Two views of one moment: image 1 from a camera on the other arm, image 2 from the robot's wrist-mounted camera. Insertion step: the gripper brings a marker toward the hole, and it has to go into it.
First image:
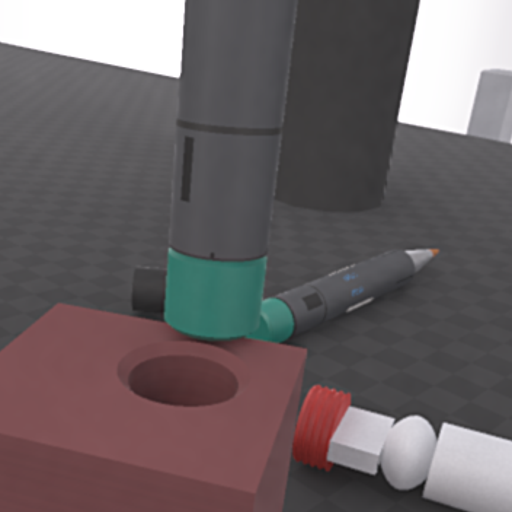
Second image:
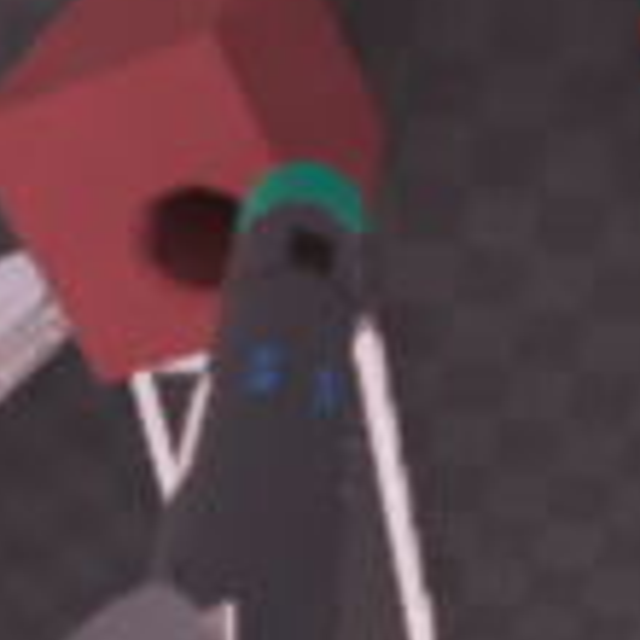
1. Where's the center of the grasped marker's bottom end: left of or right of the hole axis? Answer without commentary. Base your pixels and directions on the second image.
right
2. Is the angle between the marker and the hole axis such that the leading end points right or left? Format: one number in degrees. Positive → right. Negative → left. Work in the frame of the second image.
-3
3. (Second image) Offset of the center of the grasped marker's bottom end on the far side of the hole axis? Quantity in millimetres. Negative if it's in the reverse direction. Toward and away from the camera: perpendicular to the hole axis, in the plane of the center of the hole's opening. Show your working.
The second image: leading end at [303, 213], hole at [201, 245]
The first image: leading end at [211, 325], hole at [183, 371]
Let g be the gap along the axis, d the offset away from the second image's camera, and s the offset to the right in the second image
s ≈ 11.7 mm
In the second image it looks -9.3 mm out along the axis: 0.51 g + 0.86 d - 0.05 s = -9.3
In the first image it looks 8.2 mm out along the axis: 0.87 g - 0.41 d + 0.26 s = 8.2
Solving: g = 0.9 mm, d = -10.7 mm
Answer: -10.7
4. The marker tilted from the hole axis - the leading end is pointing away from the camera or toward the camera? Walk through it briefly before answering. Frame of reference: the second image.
Leading end at [303, 213]
50 mm back along its center line: [273, 410]
If it were straight, that would be at [240, 425]
The difference has a component of 23.8 px toward the camera
At about 7.48 px/mm, that's 23.8 / 7.48 = 3.2 mm
Its back end leans asin(3.2 / 50) = 4° that way, so its leading end points away from the camera
Answer: away
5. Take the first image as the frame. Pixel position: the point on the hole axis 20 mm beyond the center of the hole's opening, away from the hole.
[191, 247]
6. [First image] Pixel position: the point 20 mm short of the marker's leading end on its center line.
[221, 208]
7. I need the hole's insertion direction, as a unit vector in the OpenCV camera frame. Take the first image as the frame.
[-0.06, 0.87, 0.48]
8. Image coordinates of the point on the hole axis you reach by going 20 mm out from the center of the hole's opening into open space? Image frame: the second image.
[170, 318]
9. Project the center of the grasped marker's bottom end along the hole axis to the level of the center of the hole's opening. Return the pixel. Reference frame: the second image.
[303, 210]
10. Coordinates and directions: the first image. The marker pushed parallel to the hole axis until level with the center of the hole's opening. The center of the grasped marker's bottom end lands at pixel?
[210, 329]
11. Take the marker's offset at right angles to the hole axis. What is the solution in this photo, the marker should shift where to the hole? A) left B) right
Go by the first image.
A
